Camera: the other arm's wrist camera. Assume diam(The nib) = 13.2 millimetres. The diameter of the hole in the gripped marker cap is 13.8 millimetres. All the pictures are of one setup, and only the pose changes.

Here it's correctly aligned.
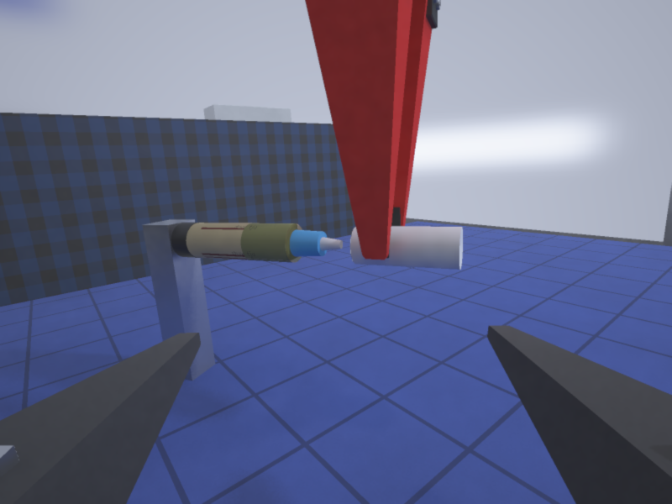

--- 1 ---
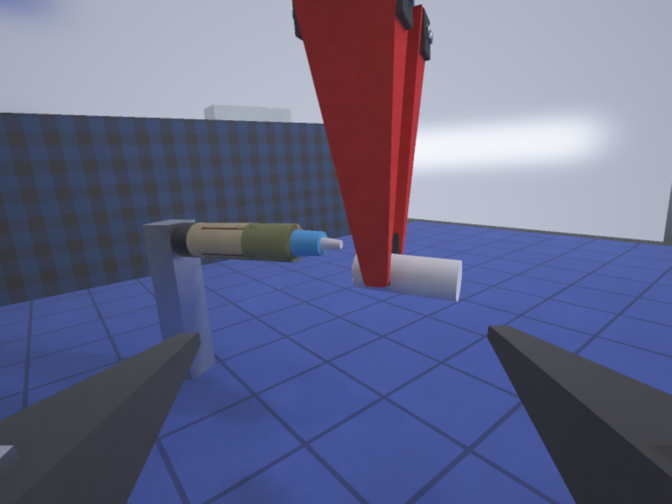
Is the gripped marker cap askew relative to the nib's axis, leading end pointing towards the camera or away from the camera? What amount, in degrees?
away, 1°

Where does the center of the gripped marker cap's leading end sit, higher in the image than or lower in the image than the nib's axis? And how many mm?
lower, 11.2 mm
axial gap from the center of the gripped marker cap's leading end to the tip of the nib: 7.1 mm

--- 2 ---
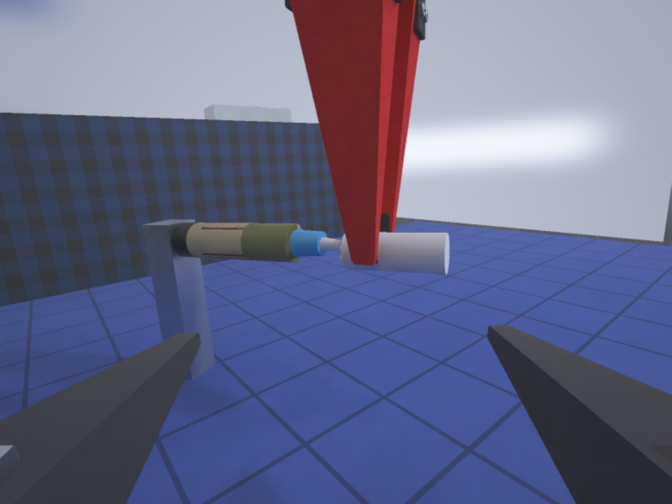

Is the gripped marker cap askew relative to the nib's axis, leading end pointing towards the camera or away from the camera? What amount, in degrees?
0°

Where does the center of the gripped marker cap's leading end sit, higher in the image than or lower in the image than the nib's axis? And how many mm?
lower, 2.9 mm
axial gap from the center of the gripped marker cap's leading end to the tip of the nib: 1.8 mm

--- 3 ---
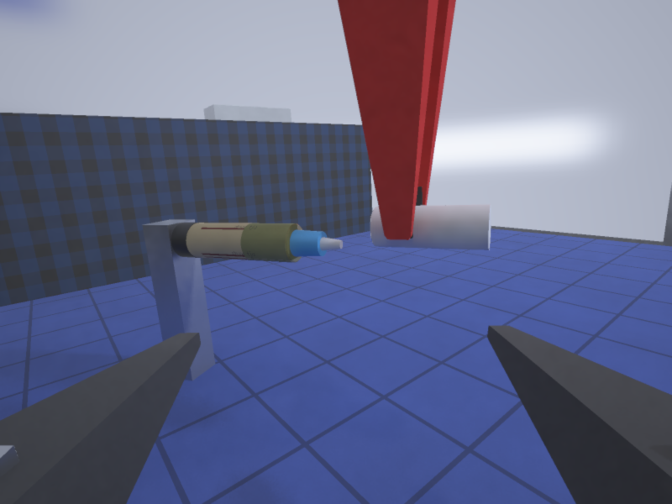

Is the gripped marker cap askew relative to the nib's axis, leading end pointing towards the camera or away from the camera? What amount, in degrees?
away, 2°

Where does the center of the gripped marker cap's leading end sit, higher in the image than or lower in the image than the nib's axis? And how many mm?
higher, 8.5 mm
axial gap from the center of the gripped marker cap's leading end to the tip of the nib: 18.3 mm

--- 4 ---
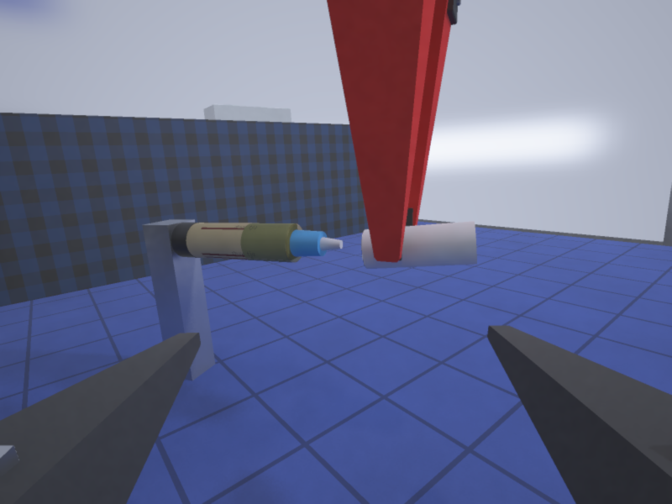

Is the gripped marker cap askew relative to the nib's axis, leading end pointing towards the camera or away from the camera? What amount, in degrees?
towards, 4°

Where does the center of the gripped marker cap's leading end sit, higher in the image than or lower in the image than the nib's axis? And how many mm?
lower, 1.8 mm
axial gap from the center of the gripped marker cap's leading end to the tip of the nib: 13.4 mm

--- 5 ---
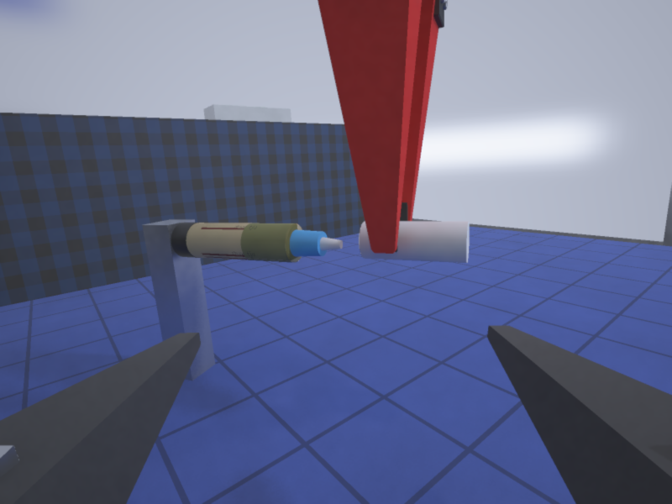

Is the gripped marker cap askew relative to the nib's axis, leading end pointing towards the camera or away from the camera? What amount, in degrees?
0°

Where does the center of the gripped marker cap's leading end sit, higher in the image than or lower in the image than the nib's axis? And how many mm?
higher, 2.6 mm
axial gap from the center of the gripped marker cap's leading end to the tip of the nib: 9.9 mm
